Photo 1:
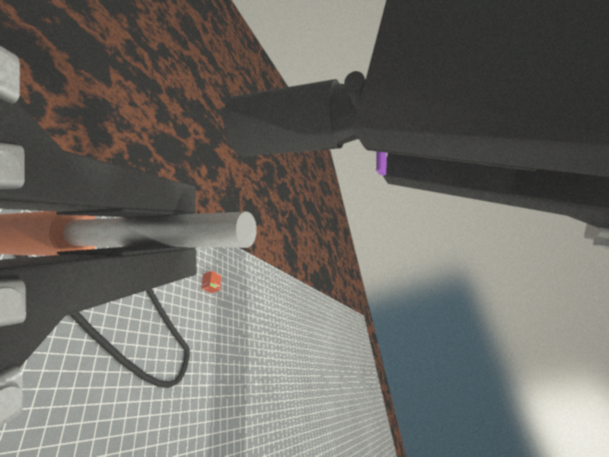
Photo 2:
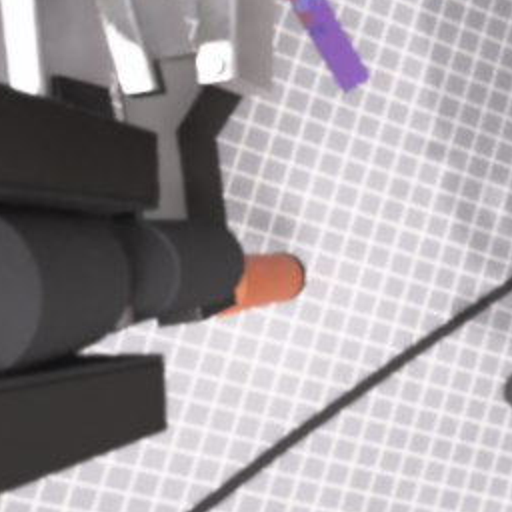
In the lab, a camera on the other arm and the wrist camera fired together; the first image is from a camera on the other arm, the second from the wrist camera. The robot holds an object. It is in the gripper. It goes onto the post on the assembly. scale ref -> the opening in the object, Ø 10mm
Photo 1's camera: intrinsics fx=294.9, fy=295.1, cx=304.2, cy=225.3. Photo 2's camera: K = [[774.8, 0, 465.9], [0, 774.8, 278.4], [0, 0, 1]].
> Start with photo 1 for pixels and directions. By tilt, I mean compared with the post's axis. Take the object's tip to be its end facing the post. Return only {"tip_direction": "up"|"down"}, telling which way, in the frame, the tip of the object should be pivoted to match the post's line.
{"tip_direction": "down"}
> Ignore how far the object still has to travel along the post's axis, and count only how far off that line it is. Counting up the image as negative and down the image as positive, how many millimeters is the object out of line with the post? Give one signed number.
-25.5 mm
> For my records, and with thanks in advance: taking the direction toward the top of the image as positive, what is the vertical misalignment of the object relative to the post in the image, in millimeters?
+25.5 mm
